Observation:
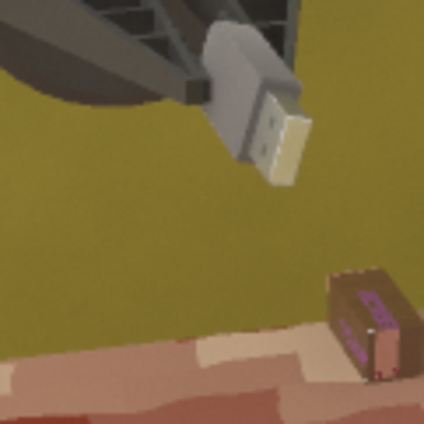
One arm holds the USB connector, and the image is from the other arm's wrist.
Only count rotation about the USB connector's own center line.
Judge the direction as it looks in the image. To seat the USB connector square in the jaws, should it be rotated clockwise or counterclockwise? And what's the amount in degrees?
Counterclockwise, 16.0°

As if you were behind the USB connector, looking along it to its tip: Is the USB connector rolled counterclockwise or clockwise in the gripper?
Counterclockwise

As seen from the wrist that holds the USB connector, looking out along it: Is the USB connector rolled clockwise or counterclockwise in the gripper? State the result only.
Counterclockwise

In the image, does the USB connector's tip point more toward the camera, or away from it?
Toward

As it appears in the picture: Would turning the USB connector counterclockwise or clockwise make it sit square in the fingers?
Counterclockwise
